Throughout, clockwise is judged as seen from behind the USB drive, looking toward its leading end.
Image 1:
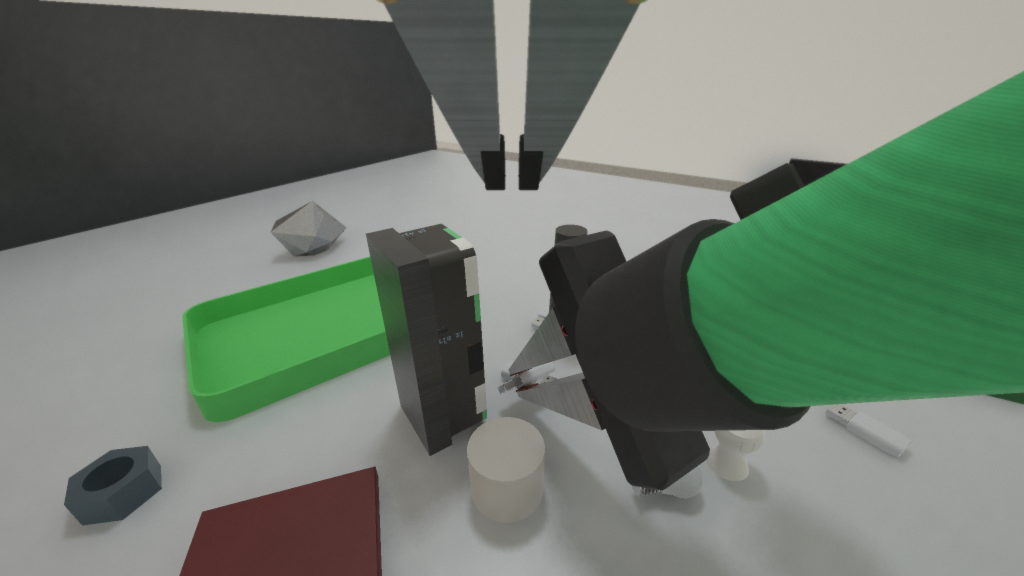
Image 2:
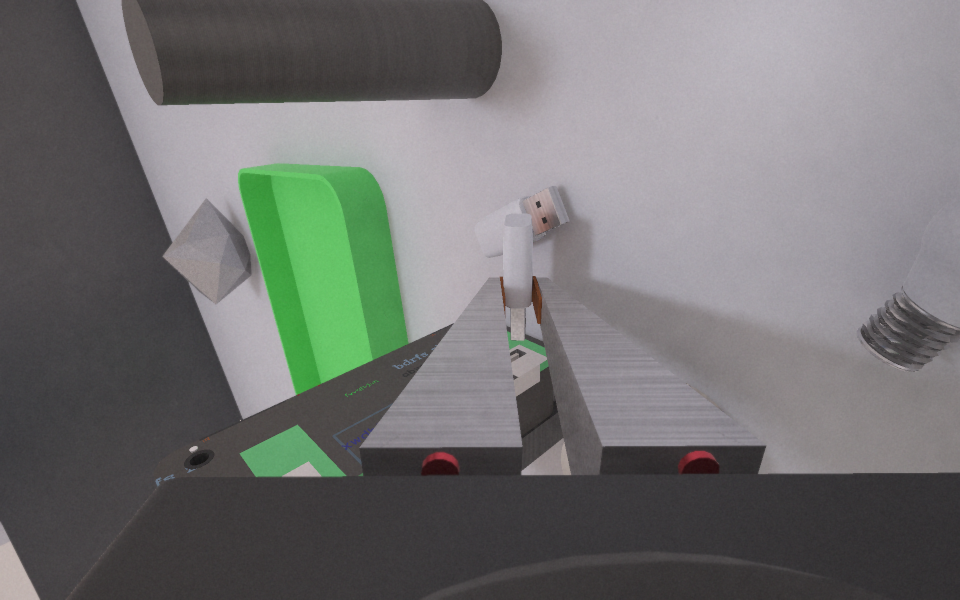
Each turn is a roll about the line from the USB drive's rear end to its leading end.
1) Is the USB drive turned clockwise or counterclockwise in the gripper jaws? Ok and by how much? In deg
7° clockwise
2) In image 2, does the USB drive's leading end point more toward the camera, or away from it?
Away
